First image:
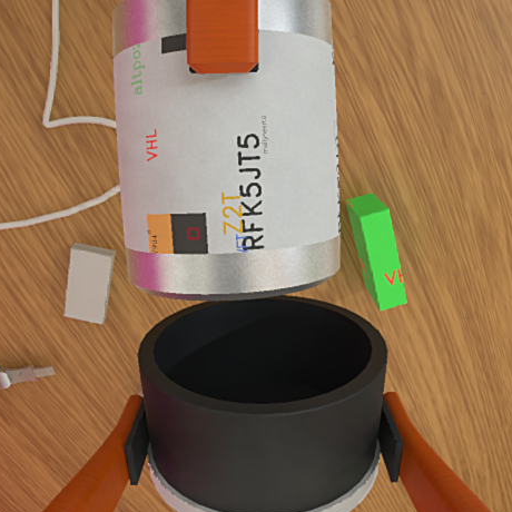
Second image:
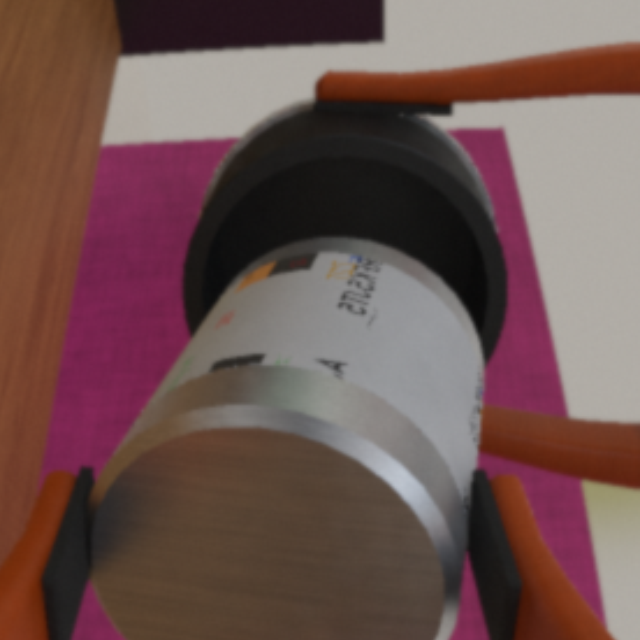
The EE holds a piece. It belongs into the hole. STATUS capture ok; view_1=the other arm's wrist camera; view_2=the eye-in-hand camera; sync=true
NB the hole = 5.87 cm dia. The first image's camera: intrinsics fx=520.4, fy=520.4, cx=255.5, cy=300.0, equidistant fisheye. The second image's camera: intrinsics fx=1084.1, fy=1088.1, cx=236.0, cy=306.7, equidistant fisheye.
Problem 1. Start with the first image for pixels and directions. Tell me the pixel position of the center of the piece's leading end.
(234, 274)

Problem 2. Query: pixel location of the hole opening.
(262, 341)

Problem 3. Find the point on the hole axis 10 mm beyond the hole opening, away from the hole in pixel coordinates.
(262, 307)

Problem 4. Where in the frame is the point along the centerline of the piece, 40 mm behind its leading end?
(225, 115)

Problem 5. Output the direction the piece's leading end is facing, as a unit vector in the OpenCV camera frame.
[0.05, 0.96, 0.26]

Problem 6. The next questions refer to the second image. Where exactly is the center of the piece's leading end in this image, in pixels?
(343, 367)

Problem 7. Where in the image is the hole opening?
(344, 297)

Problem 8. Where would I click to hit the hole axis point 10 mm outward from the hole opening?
(344, 315)

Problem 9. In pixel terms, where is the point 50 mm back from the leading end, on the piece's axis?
(290, 511)

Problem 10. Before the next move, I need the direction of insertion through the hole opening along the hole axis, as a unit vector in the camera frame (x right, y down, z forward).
[0.11, -0.36, 0.93]

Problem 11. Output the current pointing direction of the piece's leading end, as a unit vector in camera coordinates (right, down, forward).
[0.24, -0.38, 0.89]

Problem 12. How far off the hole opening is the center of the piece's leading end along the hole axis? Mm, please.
19.3 mm

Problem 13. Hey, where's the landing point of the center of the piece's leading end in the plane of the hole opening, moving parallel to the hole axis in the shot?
(345, 329)

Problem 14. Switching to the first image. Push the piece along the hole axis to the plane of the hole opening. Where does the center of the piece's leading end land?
(236, 342)

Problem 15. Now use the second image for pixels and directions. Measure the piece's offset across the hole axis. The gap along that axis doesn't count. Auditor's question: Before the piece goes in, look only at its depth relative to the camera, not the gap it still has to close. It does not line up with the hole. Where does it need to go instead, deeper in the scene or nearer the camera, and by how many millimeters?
Nearer the camera, 7.0 mm

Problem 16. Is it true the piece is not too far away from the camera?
No

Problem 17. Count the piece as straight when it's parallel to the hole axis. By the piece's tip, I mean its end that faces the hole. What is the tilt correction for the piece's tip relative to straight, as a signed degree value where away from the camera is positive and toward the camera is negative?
+2°

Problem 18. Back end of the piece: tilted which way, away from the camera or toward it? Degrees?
Away from the camera, 2°

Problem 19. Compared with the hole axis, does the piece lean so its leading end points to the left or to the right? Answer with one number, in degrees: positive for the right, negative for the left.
8

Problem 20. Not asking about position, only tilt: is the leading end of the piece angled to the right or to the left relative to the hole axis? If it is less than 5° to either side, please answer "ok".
right

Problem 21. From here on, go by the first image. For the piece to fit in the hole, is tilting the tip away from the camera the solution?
Yes

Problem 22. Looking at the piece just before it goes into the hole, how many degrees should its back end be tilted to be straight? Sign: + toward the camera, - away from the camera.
+8°
